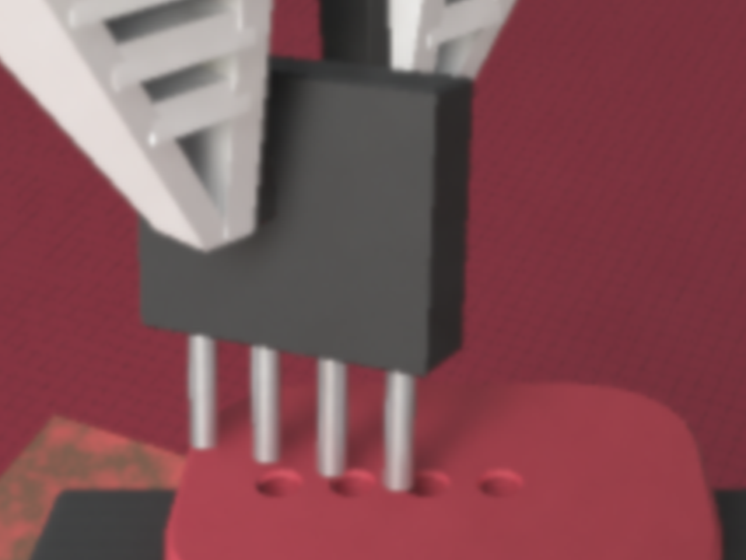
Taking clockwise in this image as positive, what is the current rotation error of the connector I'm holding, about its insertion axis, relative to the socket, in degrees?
+23°
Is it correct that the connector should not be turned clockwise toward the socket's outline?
Yes
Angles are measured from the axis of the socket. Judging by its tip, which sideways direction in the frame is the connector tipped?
Left
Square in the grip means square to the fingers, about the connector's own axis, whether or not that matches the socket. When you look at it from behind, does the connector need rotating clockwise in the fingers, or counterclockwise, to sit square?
clockwise
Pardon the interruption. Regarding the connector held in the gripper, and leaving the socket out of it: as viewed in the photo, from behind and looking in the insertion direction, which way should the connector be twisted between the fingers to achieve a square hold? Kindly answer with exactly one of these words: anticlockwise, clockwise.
clockwise
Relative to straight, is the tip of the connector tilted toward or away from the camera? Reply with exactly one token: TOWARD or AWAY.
TOWARD
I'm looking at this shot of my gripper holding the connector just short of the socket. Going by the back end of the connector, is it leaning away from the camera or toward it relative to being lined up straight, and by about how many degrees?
Away from the camera, 10°
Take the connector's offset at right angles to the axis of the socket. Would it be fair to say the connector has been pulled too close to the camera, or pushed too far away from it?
pushed
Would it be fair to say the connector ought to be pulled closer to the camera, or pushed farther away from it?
pulled
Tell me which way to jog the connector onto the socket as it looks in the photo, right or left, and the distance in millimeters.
Right, 6.1 millimeters
